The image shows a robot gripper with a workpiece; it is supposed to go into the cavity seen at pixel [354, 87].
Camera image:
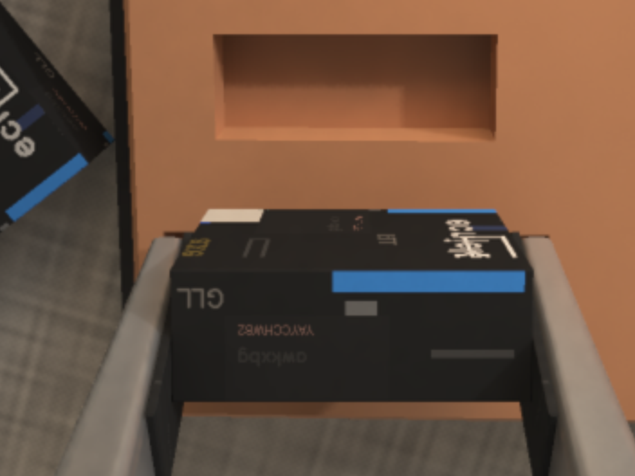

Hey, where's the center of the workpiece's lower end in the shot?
[351, 261]
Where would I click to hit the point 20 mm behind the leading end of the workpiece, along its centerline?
[351, 295]
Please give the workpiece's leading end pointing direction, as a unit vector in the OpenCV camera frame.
[0.00, -0.07, 1.00]
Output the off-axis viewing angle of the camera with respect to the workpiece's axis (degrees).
16 degrees
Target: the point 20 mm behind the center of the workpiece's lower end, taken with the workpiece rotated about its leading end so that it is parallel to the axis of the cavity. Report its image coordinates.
[347, 306]
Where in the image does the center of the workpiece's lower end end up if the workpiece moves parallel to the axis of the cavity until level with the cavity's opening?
[353, 244]
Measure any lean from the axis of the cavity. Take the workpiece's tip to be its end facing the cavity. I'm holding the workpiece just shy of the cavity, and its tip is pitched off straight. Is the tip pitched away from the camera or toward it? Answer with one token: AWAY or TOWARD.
AWAY
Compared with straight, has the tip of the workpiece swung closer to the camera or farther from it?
farther
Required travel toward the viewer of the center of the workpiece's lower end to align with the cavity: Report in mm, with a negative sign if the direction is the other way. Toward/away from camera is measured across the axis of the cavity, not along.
30
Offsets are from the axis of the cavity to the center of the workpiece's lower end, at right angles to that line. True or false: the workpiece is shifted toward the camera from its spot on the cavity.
False
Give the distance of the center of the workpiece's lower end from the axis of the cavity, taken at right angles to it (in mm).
31 mm
